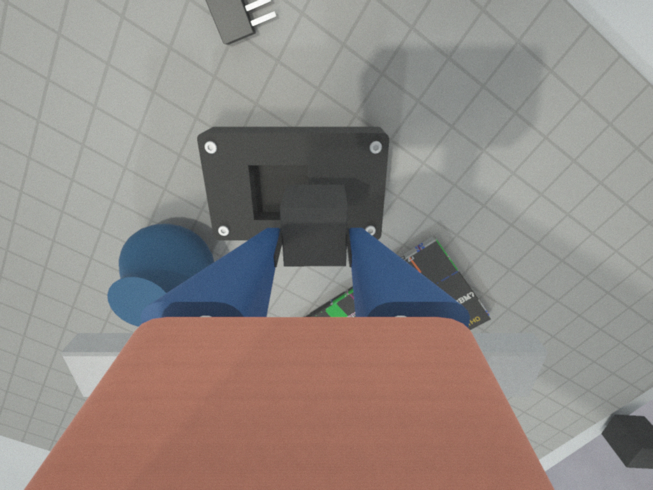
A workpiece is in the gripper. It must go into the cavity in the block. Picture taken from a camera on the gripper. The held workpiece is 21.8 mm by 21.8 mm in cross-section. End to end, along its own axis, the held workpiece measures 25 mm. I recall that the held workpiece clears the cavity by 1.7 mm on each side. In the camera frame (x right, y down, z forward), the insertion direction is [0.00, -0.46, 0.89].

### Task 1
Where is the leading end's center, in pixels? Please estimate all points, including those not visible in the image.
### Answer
(315, 210)
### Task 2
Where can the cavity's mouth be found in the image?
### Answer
(279, 193)
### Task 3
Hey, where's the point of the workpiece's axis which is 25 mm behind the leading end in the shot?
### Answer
(314, 239)
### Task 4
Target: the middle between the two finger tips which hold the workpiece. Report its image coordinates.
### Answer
(314, 232)
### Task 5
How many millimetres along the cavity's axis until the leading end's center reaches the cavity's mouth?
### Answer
16.9 mm
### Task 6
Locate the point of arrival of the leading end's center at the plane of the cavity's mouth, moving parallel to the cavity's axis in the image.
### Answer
(316, 196)
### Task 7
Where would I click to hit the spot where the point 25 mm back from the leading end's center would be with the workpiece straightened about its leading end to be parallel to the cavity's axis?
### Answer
(313, 239)
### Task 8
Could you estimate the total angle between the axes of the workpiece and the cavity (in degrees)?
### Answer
0.4°
